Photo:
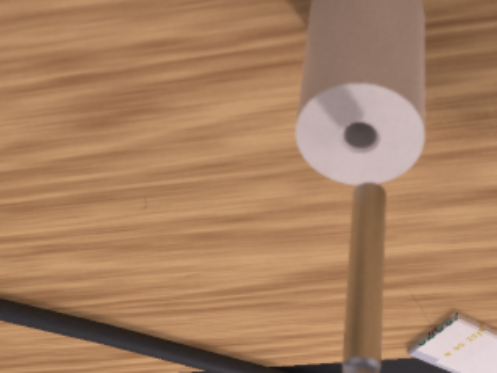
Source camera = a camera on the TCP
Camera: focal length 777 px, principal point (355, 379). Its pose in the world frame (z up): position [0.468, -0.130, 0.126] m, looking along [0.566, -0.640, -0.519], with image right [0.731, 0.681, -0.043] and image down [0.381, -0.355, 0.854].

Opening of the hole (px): (359, 137)
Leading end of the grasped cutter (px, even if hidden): (369, 192)
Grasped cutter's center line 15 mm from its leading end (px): (366, 269)
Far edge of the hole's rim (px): (359, 150)
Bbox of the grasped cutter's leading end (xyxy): [356, 182, 382, 201]
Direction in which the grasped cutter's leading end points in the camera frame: [0.04, -0.85, 0.52]
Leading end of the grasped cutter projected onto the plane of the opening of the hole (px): (371, 146)
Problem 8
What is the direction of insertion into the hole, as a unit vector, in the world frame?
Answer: [0.00, 0.00, -1.00]
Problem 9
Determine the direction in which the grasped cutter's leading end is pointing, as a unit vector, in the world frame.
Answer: [0.00, 0.00, -1.00]
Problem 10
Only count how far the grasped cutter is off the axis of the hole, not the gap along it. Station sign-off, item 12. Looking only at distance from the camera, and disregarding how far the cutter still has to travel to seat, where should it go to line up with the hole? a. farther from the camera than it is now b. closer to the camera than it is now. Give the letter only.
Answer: b
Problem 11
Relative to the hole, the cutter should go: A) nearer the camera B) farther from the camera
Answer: A
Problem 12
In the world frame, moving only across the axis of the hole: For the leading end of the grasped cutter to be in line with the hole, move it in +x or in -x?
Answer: -x
